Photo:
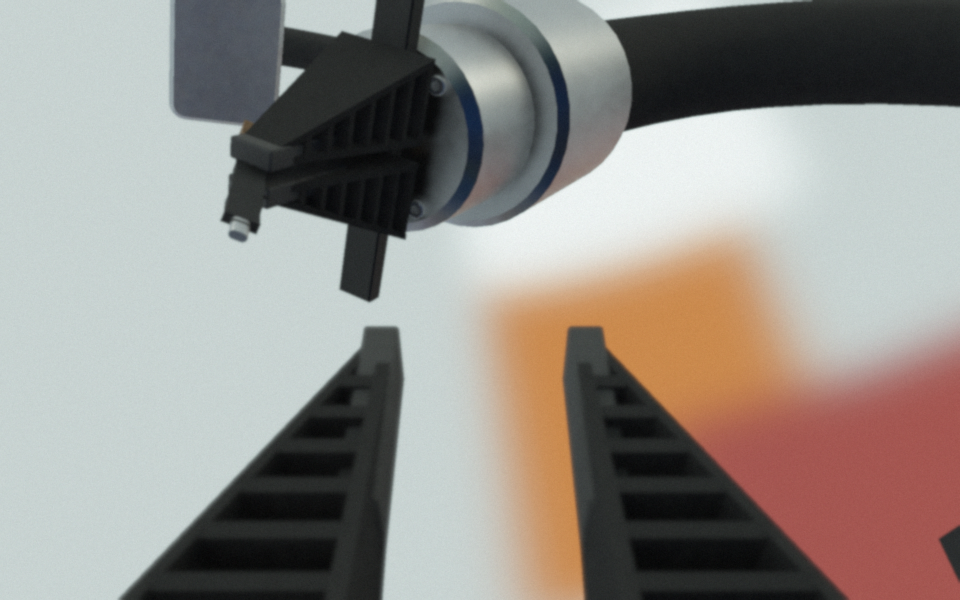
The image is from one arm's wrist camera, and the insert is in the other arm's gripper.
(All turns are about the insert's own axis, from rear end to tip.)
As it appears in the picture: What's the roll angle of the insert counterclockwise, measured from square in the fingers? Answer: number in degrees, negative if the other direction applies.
-17

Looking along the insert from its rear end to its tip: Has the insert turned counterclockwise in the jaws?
yes
